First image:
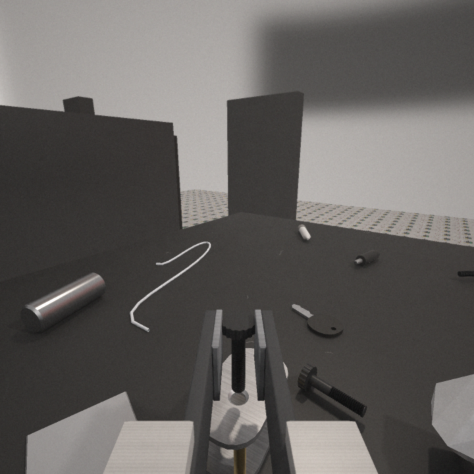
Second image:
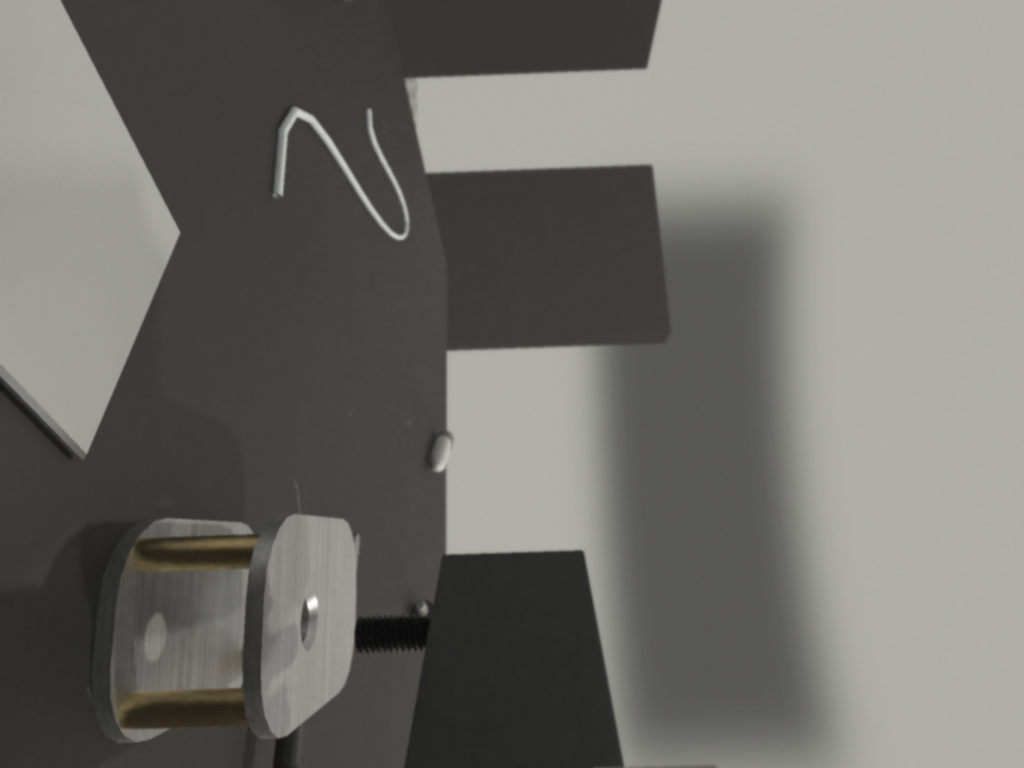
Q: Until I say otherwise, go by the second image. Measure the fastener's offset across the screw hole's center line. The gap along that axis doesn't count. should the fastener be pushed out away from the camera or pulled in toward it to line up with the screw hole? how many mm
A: pushed out away from the camera, 3 mm
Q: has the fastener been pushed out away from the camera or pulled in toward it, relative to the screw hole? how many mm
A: pulled in toward the camera, 3 mm
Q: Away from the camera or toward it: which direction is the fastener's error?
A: Toward the camera.
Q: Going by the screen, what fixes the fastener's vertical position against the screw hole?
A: Bring it higher
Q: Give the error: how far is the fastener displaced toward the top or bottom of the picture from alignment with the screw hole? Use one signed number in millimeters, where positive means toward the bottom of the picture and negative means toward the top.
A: +2 mm
